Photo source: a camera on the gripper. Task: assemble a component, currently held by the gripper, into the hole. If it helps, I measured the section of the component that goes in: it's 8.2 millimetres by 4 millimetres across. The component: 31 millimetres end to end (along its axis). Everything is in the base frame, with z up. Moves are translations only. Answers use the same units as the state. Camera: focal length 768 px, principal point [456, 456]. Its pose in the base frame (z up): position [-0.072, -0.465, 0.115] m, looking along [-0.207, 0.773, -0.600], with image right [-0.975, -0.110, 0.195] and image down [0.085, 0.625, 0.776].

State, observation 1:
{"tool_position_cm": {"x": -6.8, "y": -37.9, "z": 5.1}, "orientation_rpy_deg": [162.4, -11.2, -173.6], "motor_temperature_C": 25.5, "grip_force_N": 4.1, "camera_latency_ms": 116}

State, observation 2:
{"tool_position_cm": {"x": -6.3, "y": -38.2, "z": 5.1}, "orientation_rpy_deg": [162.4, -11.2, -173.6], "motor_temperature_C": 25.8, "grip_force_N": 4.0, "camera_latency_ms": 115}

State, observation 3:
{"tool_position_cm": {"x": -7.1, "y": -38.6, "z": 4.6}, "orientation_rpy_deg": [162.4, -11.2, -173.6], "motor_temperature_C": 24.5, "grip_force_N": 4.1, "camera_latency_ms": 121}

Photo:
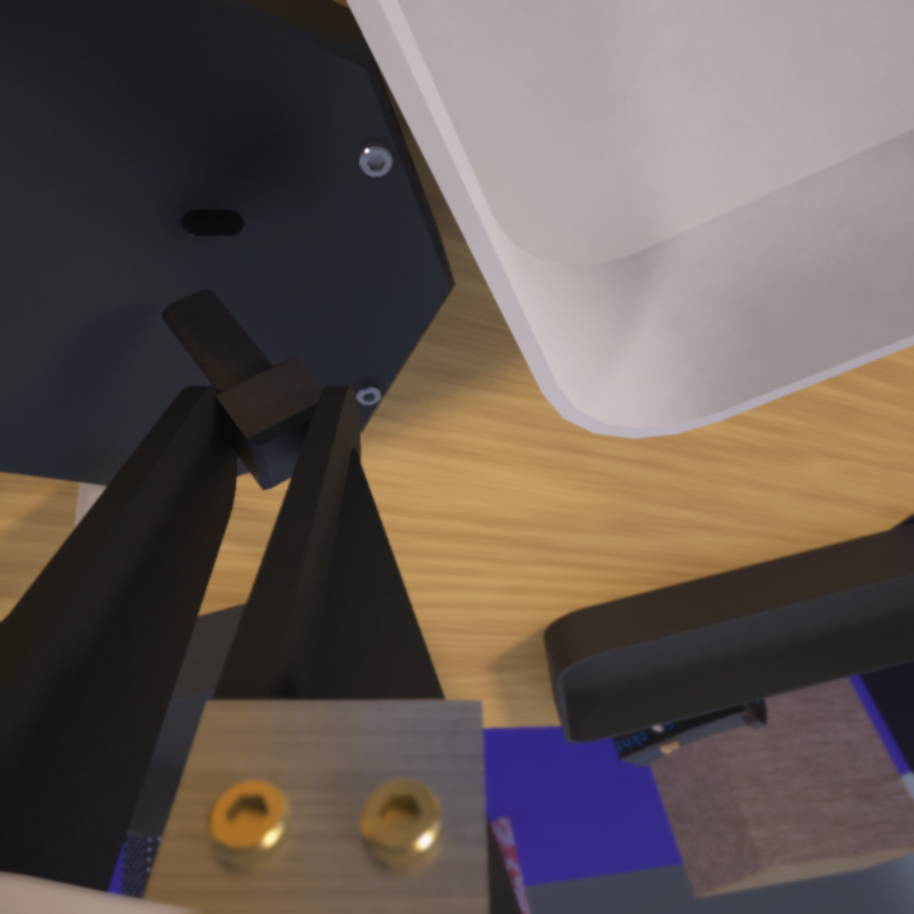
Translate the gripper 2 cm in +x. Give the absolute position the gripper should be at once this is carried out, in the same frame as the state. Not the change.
{"x": -5.1, "y": -38.6, "z": 4.6}
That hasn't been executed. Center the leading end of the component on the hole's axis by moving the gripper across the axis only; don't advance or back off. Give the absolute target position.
{"x": -7.5, "y": -39.3, "z": 4.6}
